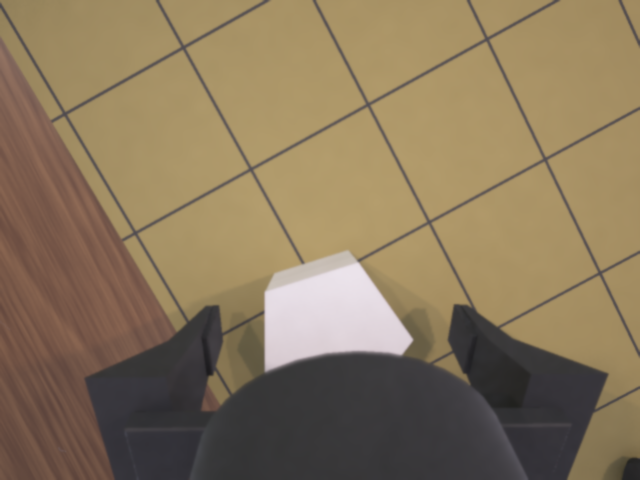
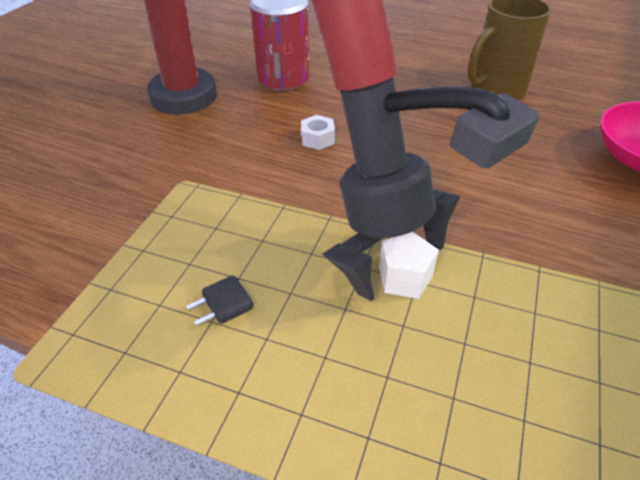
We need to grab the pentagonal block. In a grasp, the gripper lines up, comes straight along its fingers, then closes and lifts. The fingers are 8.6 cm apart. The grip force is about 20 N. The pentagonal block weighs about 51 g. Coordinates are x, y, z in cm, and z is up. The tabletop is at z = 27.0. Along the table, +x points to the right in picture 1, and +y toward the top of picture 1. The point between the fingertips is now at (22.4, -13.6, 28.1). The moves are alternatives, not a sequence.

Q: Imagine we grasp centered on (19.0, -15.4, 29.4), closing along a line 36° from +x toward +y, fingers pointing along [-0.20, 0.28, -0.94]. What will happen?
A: A finger hits the pentagonal block on the way in.

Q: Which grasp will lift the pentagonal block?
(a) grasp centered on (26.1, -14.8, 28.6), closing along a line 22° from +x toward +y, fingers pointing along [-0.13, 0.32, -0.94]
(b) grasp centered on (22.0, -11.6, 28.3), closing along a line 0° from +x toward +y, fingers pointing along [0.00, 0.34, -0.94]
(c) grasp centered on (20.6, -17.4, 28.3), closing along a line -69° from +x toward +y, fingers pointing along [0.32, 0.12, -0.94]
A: (b)

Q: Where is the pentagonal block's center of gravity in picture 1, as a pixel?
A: (329, 323)

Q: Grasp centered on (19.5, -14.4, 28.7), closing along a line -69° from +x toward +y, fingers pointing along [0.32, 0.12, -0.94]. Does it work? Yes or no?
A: No

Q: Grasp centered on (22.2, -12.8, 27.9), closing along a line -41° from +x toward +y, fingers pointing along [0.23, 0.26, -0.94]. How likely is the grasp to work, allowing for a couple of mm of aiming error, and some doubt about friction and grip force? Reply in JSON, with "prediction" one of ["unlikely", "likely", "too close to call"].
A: {"prediction": "likely"}

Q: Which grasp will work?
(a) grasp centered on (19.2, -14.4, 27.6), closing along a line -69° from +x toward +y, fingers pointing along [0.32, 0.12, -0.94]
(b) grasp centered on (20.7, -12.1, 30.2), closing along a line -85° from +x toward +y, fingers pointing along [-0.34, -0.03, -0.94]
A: (b)

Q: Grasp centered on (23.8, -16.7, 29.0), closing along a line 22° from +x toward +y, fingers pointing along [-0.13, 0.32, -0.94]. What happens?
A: The fingers miss it, and close on air.

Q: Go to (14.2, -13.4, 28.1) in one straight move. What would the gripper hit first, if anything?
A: The pentagonal block

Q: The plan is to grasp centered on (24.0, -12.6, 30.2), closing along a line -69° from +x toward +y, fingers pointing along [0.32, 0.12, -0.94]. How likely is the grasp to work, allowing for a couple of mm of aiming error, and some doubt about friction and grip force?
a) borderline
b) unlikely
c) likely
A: a

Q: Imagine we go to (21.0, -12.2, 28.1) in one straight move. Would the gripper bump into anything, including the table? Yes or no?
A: No
